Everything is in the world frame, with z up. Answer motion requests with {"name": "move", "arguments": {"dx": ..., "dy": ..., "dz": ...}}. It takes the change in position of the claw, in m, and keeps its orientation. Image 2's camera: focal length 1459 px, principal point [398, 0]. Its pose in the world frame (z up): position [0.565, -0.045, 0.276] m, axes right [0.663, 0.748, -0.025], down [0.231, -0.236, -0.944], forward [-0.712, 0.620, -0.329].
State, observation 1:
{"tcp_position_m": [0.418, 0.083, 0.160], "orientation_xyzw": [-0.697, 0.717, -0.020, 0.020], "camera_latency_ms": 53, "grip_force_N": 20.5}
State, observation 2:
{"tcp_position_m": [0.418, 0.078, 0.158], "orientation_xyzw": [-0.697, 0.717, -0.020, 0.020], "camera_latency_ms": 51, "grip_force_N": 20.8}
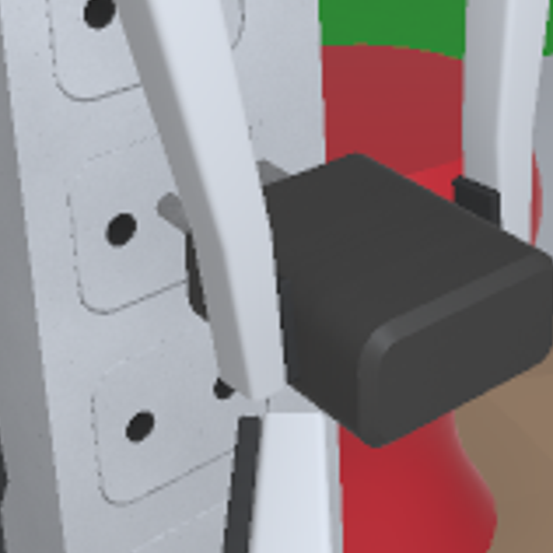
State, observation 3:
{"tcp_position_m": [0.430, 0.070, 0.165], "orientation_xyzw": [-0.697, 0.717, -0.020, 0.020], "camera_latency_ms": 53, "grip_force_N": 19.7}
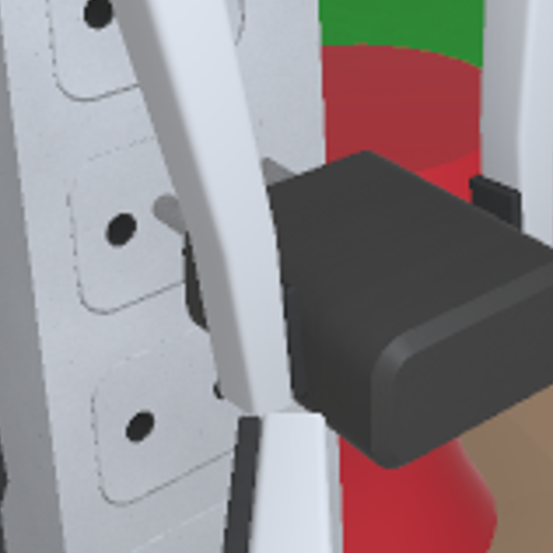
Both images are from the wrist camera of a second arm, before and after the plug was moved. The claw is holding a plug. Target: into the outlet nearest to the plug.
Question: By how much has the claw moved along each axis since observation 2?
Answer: [0.012, -0.008, 0.007]
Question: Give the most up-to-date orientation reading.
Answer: [-0.697, 0.717, -0.020, 0.020]
